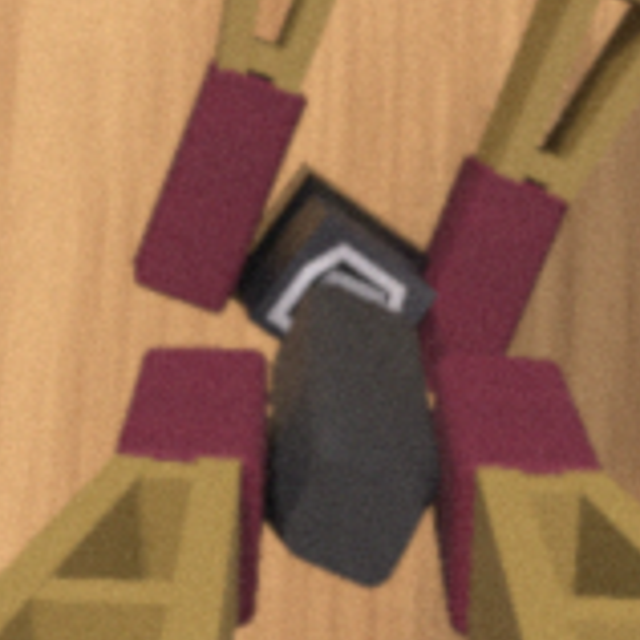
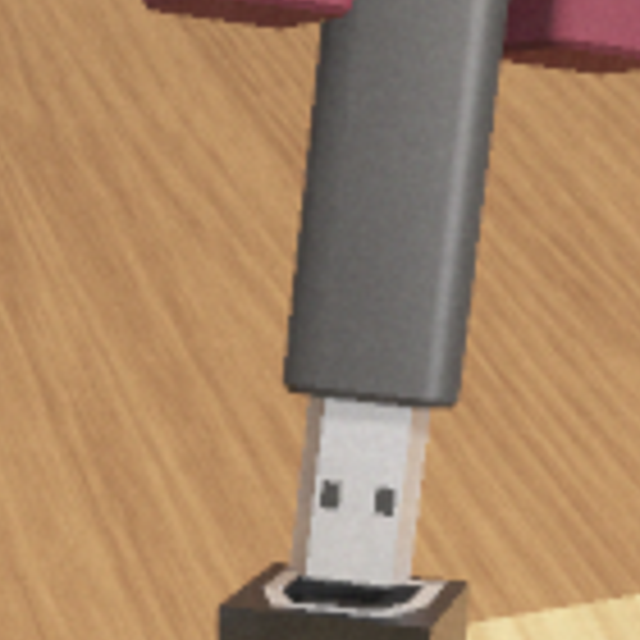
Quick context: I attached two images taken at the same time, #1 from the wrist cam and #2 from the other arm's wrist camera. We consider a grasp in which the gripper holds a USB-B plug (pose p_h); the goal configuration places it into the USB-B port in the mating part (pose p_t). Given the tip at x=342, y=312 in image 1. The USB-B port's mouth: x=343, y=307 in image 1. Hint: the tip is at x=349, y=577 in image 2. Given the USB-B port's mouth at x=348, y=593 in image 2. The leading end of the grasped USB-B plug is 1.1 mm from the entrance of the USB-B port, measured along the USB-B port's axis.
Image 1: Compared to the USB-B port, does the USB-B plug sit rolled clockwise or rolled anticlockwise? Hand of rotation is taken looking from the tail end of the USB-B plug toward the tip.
Anticlockwise
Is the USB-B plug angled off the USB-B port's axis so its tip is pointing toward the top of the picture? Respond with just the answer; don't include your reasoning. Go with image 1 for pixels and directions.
Yes
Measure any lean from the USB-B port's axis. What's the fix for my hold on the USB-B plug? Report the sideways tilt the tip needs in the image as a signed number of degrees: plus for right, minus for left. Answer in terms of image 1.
-5.5°
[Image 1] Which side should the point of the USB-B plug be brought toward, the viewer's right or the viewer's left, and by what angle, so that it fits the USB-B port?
The viewer's left, 5.5°
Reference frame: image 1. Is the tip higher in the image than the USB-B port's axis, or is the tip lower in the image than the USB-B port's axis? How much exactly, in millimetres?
0.3 mm lower
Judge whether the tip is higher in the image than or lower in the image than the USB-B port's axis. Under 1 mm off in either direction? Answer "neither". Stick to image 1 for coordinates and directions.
neither
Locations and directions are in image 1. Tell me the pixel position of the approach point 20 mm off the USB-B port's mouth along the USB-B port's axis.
x=367, y=357
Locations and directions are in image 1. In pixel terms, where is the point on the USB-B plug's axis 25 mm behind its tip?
x=346, y=393
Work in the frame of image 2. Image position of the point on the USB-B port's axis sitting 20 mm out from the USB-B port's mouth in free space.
x=362, y=292
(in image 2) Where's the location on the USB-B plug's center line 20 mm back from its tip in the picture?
x=384, y=275
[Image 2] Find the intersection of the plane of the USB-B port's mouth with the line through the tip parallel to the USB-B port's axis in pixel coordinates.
x=348, y=592
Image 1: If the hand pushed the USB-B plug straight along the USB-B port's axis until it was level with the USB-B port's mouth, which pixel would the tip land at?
x=341, y=310
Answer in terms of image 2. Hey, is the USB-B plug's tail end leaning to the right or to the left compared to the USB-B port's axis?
Right
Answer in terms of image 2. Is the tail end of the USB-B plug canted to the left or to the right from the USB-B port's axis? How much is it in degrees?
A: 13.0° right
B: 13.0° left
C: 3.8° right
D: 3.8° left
C
